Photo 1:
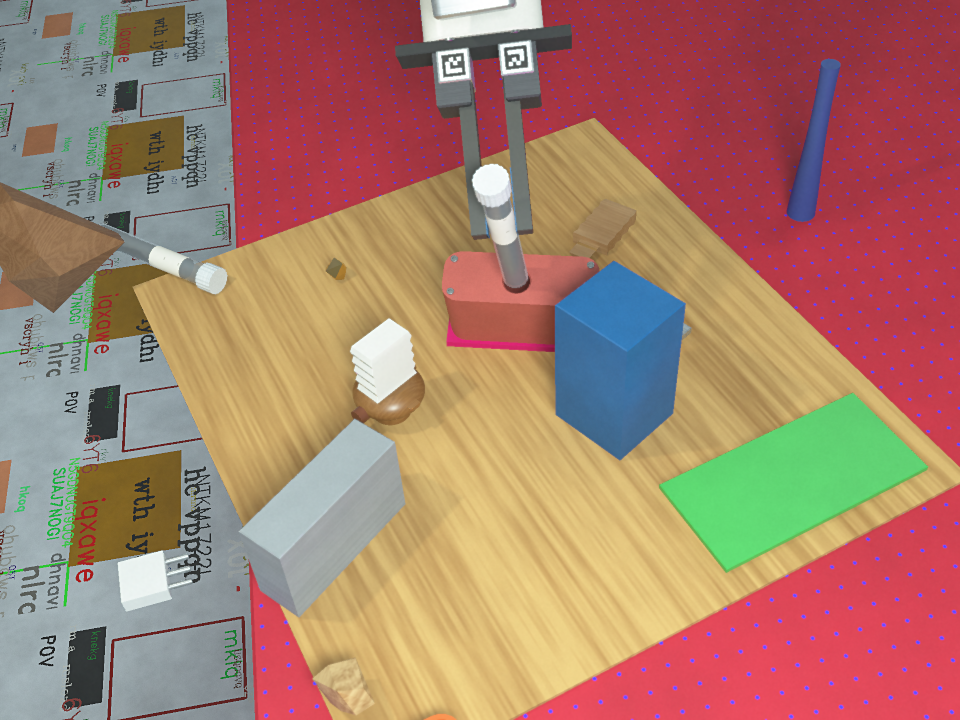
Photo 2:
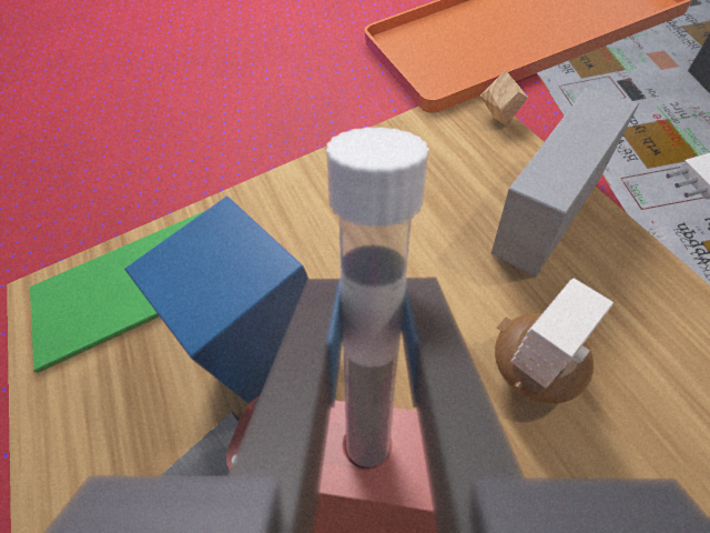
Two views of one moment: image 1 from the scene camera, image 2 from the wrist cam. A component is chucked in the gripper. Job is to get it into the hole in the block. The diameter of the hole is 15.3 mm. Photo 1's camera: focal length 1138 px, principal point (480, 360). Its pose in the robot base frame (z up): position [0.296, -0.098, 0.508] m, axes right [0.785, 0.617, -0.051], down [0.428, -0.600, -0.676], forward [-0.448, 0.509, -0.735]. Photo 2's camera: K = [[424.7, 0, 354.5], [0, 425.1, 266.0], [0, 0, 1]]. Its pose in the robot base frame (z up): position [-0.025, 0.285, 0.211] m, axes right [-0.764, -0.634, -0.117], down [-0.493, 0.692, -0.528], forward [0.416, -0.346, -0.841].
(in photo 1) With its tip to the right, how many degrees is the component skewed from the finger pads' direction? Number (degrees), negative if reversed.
+2
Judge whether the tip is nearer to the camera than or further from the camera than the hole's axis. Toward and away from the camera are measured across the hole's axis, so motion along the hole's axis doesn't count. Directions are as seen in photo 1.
Further
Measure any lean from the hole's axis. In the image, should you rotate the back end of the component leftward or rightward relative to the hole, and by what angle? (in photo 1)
Rightward, 4°
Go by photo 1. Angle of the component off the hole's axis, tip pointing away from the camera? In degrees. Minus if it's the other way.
+1
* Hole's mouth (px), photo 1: (516, 280)
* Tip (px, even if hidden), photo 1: (515, 277)
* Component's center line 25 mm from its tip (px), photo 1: (510, 256)
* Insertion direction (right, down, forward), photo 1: [0.09, 0.41, 0.91]
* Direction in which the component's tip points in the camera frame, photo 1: [0.15, 0.39, 0.91]
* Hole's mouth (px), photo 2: (367, 443)
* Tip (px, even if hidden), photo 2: (367, 446)
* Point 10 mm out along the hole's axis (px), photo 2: (365, 428)
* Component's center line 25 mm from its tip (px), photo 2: (369, 403)
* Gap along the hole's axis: 1 mm
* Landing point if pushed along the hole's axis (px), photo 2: (368, 448)
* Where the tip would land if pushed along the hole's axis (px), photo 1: (515, 278)
